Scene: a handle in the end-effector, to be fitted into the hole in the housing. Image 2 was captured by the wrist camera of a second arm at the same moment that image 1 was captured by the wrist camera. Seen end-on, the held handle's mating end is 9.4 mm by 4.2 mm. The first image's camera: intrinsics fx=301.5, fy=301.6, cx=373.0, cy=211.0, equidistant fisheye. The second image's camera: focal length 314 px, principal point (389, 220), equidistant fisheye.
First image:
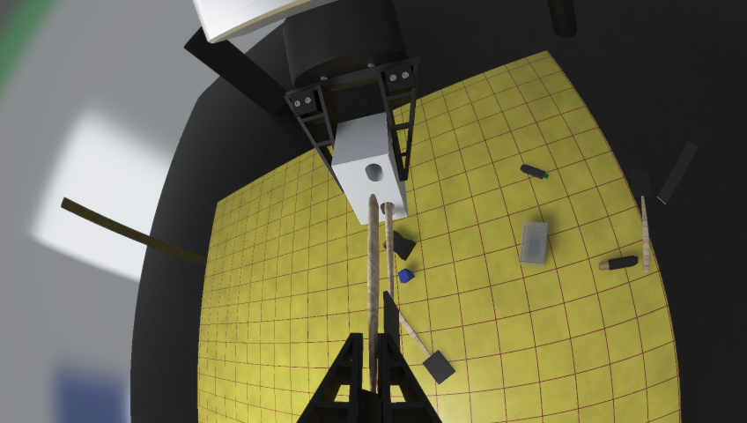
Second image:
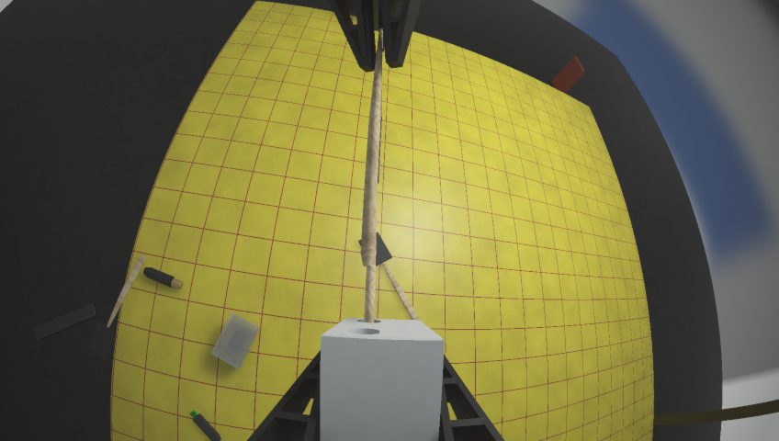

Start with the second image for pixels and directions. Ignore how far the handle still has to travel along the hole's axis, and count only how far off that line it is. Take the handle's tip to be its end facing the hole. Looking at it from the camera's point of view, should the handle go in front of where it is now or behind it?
behind

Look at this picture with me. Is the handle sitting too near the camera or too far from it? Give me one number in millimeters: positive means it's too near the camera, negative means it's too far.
+1.6 mm

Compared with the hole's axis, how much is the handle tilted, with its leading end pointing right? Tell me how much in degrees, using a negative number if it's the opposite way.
0

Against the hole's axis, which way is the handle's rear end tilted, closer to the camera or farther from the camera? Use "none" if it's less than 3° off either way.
none

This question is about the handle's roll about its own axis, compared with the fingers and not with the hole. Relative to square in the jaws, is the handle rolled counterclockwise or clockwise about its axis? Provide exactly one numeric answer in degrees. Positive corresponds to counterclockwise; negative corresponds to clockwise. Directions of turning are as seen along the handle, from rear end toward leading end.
16
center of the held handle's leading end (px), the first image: (373, 197)
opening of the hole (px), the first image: (374, 172)
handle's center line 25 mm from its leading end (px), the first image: (373, 233)
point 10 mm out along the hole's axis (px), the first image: (374, 184)
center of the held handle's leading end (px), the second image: (366, 266)
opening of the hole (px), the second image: (364, 331)
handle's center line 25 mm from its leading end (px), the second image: (370, 193)
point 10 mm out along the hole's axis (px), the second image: (365, 301)
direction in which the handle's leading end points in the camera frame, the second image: [-0.04, 0.97, -0.22]
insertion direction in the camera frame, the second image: [-0.03, 0.97, -0.22]
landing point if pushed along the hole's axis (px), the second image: (364, 331)
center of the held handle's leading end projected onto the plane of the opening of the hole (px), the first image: (373, 171)
